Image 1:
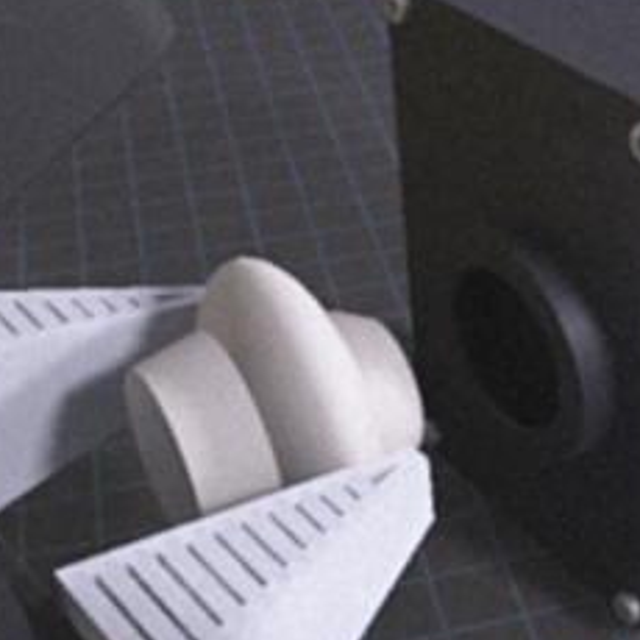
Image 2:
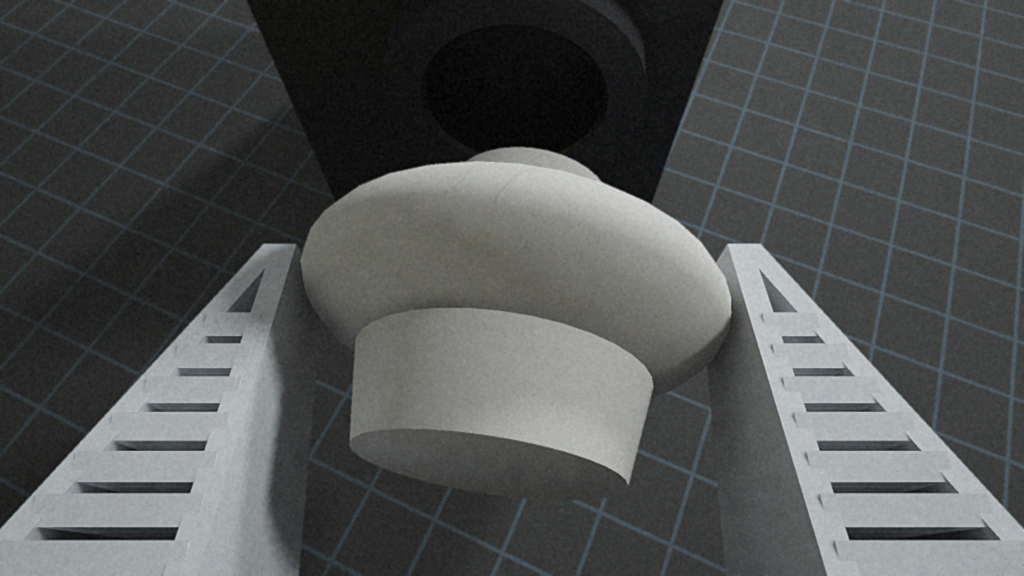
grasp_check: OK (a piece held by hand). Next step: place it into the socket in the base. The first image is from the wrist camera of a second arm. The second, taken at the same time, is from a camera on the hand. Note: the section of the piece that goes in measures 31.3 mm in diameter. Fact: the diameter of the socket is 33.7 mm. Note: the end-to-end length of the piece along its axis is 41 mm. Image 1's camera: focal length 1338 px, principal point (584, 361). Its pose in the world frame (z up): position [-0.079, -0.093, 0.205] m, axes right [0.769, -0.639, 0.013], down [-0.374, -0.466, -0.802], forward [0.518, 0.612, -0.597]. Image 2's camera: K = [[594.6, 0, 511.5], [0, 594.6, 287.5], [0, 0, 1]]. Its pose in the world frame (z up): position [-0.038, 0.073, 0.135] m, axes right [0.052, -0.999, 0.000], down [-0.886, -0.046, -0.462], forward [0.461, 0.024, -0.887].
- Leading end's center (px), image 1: (388, 385)
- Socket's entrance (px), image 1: (502, 351)
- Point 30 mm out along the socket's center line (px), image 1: (371, 412)
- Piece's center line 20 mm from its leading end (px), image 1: (284, 423)
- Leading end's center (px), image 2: (528, 202)
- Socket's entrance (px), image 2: (513, 104)
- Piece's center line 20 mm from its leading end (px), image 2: (511, 317)
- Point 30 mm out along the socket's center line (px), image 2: (504, 238)
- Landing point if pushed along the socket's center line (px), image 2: (535, 73)
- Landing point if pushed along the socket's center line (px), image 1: (513, 328)
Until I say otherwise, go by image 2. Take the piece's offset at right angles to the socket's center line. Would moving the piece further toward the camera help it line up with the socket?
No
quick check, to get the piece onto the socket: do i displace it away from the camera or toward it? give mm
away from the camera, 7.8 mm
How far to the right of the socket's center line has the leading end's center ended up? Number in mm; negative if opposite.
3.5
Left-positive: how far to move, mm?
3.5 mm
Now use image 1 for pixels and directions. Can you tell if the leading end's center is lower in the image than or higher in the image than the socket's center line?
Higher
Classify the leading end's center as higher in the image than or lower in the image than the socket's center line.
Higher
